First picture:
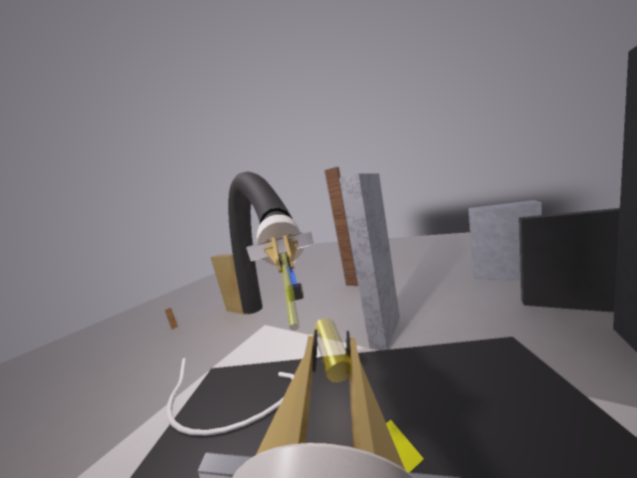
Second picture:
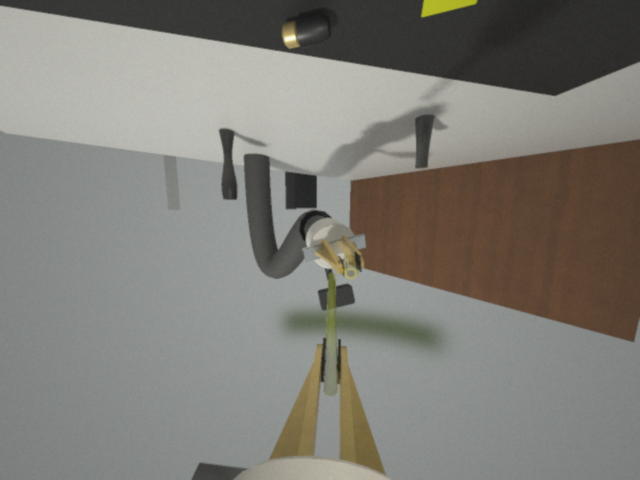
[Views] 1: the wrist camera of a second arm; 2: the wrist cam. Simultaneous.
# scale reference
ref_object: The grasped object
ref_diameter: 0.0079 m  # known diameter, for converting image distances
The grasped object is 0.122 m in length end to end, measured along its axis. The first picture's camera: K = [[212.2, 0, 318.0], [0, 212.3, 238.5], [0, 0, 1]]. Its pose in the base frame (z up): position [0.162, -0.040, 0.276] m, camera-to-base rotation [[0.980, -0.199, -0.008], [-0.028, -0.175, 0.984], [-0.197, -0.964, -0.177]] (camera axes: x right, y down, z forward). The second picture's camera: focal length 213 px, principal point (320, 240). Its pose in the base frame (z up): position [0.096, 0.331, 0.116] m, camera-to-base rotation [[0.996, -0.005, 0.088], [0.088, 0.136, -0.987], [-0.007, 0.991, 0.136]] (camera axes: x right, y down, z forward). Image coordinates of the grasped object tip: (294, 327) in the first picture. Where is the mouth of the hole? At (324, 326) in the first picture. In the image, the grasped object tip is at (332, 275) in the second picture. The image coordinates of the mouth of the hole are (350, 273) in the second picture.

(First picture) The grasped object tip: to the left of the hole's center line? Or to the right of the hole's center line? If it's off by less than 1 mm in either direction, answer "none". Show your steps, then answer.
Leading end at (294, 327), hole at (324, 326)
Gap along the axis ≈ 11.6 mm
Pushed straight in, it lands at (296, 338)
Its miss has a component of 29.6 px to the left
Scale that way ≈ 1.4 px/mm
Offset = 29.6 / 1.4 = 21.1 mm
Final answer: left
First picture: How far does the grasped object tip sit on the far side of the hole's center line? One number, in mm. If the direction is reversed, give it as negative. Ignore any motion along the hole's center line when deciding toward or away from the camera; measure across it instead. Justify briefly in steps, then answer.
The first picture: leading end at (294, 327), hole at (324, 326)
The second picture: leading end at (332, 275), hole at (350, 273)
Let g be the gap along the axis, d the offset away from the first picture's camera, and s the offset to the right in the first picture
s ≈ -21.2 mm
In the first picture it looks 7.8 mm out along the axis: 0.7 g - 0.71 d - 0.06 s = 7.8
In the second picture it looks 0.4 mm out along the axis: 0.48 g - 0.87 d + 0.15 s = 0.4
Solving: g = 11.7 mm, d = 2.3 mm
Final answer: 2.3
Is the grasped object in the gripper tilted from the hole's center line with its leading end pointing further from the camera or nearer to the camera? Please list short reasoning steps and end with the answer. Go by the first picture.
Leading end at (294, 327)
50 mm back along its center line: (288, 288)
If it were straight, that would be at (288, 290)
The difference has a component of 2.1 px nearer to the camera
At about 0.87 px/mm, that's 2.1 / 0.87 = 2.4 mm
Its back end leans asin(2.4 / 50) = 3° that way, so its leading end points further from the camera
Final answer: further
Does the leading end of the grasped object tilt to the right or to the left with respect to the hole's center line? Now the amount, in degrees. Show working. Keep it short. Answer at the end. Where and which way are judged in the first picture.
Leading end at (294, 327)
50 mm back along its center line: (288, 288)
If it were straight, that would be at (288, 290)
The difference has a component of 1.2 px to the right
At about 1.04 px/mm, that's 1.2 / 1.04 = 1.2 mm
Its back end leans asin(1.2 / 50) = 1° that way, so its leading end points to the left
Final answer: 1 deg left
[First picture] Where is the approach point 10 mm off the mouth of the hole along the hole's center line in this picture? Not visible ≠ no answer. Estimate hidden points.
(320, 317)
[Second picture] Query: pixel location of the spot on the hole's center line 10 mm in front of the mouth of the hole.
(351, 277)
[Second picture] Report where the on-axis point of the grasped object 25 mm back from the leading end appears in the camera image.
(331, 289)
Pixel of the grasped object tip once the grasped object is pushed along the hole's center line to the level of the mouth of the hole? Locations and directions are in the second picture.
(332, 270)
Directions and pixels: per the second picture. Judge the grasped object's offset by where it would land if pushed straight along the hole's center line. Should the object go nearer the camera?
No
